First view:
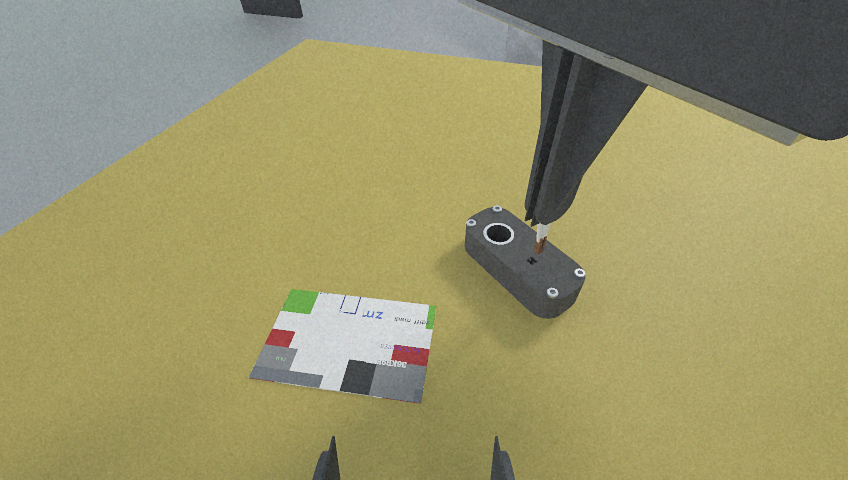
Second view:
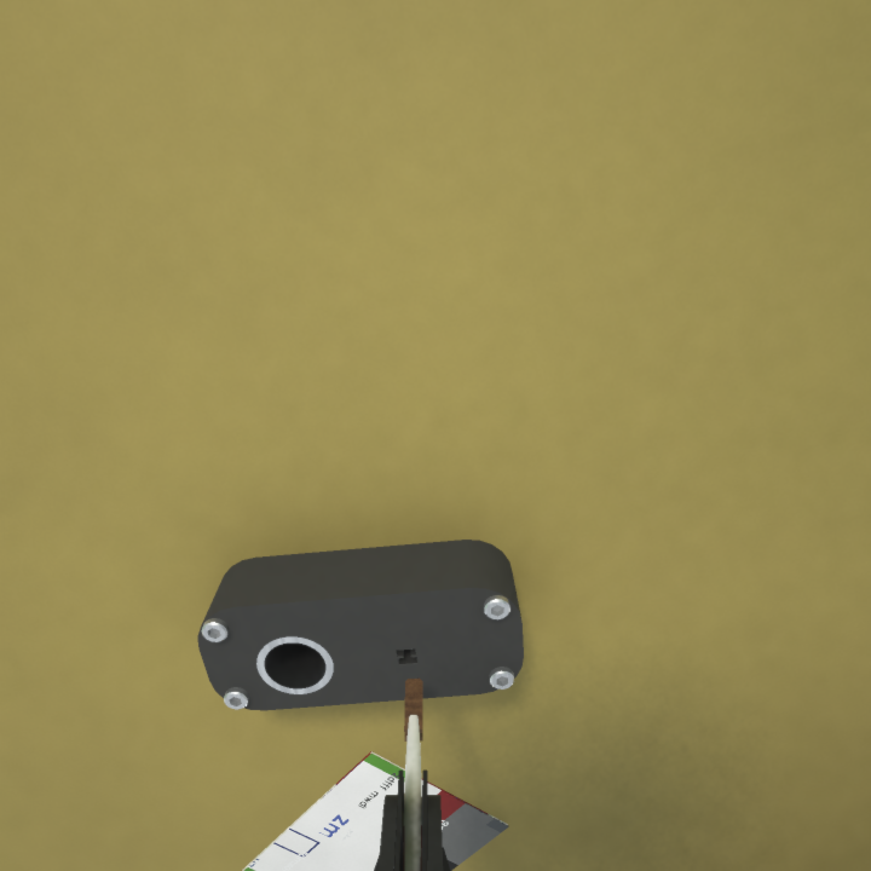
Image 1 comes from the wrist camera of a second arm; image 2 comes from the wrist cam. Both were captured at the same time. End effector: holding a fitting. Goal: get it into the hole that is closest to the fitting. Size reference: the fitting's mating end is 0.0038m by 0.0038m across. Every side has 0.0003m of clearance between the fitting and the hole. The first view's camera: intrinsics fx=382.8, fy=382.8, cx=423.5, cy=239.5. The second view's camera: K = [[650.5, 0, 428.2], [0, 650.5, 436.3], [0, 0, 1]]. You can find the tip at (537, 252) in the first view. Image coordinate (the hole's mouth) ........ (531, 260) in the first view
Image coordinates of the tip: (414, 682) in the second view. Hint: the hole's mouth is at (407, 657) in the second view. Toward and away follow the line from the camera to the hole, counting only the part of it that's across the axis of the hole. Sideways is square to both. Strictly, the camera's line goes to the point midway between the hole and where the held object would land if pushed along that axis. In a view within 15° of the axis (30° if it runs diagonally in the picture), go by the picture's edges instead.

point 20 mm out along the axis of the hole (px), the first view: (538, 235)
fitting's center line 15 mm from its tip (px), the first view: (542, 233)
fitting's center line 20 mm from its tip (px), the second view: (413, 766)
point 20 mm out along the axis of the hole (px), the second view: (404, 728)
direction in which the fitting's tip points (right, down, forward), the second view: [-0.01, -0.49, 0.87]
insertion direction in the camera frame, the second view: [0.00, -0.43, 0.90]
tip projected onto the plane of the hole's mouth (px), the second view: (414, 654)
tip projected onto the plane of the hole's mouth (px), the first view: (535, 262)
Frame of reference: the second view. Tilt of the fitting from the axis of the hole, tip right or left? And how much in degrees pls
1 degree left
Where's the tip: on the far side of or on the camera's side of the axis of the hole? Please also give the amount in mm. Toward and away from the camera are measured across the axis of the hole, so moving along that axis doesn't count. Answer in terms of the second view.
0.8 mm to the camera's side
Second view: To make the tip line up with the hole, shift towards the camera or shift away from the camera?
away
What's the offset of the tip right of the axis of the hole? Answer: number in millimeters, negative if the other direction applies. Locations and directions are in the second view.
1.7
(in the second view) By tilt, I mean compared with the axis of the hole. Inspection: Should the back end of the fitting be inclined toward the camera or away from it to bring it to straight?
The back end should be inclined 4° toward the camera.
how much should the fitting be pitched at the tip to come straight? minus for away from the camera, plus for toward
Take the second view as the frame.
-4°
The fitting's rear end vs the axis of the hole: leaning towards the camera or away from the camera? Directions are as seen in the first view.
towards
